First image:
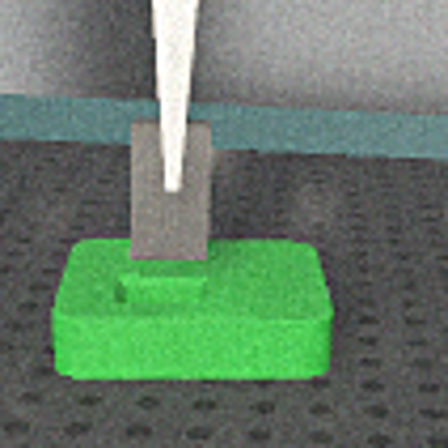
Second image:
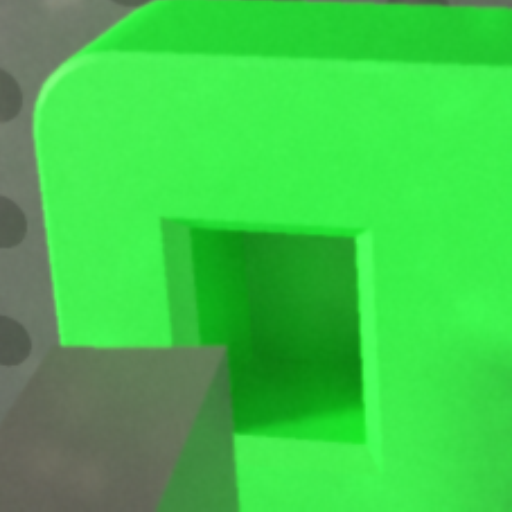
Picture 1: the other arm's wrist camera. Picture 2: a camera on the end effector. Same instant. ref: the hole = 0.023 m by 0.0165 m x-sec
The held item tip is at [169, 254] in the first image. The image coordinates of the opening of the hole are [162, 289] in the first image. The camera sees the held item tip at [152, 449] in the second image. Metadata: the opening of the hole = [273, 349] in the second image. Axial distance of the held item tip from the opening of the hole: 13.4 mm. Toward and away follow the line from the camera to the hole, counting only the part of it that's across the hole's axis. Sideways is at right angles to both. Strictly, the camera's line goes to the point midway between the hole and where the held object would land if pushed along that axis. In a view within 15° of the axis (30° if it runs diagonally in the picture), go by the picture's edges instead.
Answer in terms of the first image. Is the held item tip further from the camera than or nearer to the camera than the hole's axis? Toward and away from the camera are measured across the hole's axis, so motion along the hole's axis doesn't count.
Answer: nearer
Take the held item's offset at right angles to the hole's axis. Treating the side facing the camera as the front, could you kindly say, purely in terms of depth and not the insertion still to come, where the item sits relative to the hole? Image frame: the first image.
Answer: In front of it
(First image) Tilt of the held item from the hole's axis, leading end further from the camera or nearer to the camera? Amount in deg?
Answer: nearer, 6°
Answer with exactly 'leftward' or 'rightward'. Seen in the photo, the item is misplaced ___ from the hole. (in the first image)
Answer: rightward
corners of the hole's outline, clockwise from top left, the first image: [124, 278], [201, 279], [201, 300], [120, 299]
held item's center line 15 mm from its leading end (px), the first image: [170, 202]
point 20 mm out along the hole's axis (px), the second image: [197, 483]
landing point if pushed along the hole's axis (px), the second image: [207, 364]
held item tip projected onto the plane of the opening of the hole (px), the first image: [169, 298]
